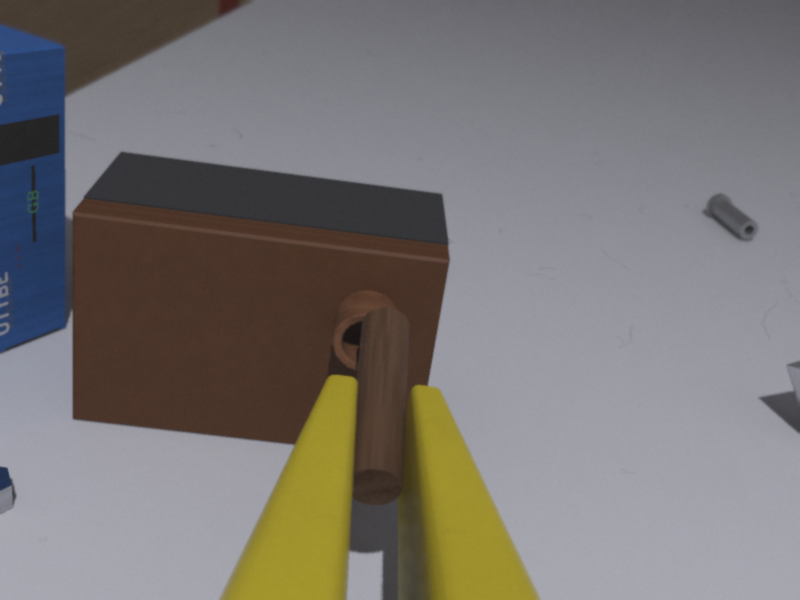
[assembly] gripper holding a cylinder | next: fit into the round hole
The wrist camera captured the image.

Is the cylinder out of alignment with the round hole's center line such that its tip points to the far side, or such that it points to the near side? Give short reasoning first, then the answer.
If it were straight, the cylinder would be seen about 27° from end-on
It's seen about 42° from end-on
Its tail end leans 42 - 27 = 15° to the far side, so its tip points to the near side
Answer: Near side
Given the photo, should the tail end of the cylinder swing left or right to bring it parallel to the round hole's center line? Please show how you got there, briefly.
Tip at (385, 325)
30 mm back along its center line: (377, 448)
If it were straight, that would be at (384, 411)
The difference has a component of 5.7 px left
At about 6.22 px/mm, that's 5.7 / 6.22 = 0.9 mm
Its tail end leans asin(0.9 / 30) = 2° that way, so its tip points right
Answer: Right
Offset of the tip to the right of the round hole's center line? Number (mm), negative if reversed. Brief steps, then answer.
Tip at (385, 325), round hole at (365, 344)
Gap along the axis ≈ 1.3 mm
Pushed straight in, it lands at (385, 322)
Its miss has a component of 19.0 px right
Scale that way ≈ 5.33 px/mm
Offset = 19.0 / 5.33 = 3.6 mm
Answer: 3.6
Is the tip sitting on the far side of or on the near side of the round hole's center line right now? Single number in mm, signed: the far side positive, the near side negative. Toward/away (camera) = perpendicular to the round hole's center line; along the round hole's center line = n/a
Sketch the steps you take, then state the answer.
Tip at (385, 325), round hole at (365, 344)
Gap along the axis ≈ 1.3 mm
Pushed straight in, it lands at (385, 322)
Its miss has a component of 22.3 px to the near side
Scale that way ≈ 4.73 px/mm
Offset = 22.3 / 4.73 = 4.7 mm
Answer: -4.7
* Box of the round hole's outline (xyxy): [341, 322, 390, 365]
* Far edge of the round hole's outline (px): (365, 365)
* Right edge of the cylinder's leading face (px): (409, 326)
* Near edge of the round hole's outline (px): (366, 322)
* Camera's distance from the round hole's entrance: 19.0 cm
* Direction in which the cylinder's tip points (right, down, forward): [0.04, -0.65, 0.76]
